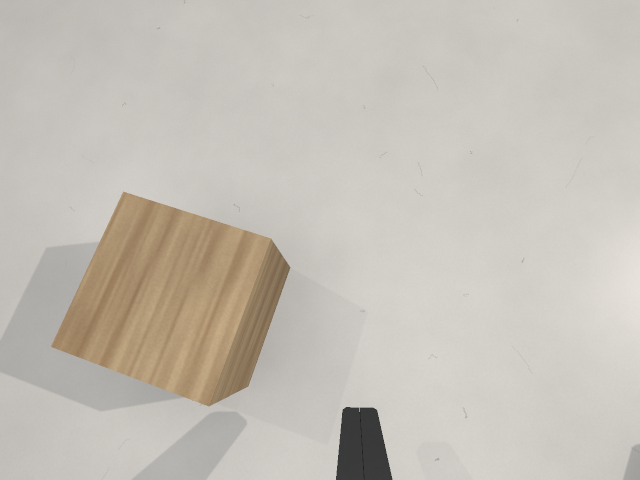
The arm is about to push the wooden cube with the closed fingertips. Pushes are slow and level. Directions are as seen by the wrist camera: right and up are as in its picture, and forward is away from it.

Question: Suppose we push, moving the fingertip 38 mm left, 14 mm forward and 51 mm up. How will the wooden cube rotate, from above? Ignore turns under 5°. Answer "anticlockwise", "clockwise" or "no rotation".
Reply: anticlockwise

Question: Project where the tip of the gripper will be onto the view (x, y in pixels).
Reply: (244, 246)

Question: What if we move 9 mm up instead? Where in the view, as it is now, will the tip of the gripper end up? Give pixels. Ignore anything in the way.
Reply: (359, 385)

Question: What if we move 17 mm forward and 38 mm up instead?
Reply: (354, 283)

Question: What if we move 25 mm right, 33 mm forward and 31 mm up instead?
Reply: (416, 296)
